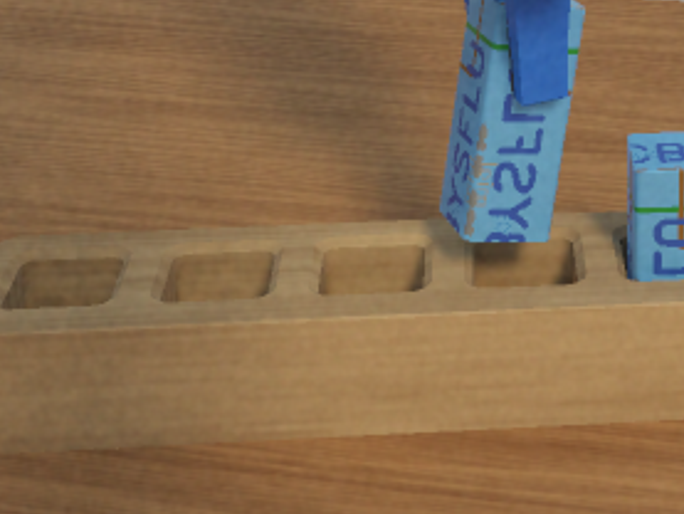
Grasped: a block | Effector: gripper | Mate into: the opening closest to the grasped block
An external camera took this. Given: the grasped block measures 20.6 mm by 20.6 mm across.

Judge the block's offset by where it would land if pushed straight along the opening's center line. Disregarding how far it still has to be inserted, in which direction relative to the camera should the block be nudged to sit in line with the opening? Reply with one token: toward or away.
away
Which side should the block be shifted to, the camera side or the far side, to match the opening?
The far side, 2 mm.
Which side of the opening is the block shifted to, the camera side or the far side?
The camera side, 2 mm.
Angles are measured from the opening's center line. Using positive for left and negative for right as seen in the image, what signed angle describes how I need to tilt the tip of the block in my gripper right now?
-10°
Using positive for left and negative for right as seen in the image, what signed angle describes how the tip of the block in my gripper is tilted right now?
10°
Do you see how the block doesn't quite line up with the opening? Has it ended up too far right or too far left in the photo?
It's ended up too far left.
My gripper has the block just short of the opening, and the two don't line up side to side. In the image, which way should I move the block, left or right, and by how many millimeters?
Right, 7 mm
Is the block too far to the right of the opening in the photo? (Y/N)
N
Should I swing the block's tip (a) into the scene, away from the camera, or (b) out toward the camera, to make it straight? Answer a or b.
a
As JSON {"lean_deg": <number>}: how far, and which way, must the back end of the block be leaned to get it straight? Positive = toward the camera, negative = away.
{"lean_deg": 7}
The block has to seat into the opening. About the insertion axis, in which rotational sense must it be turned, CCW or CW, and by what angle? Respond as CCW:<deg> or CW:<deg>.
CW:18
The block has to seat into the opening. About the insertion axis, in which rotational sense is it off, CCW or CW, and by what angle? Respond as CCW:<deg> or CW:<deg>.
CCW:18
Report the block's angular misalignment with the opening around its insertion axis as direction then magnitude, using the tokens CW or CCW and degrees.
CCW 18
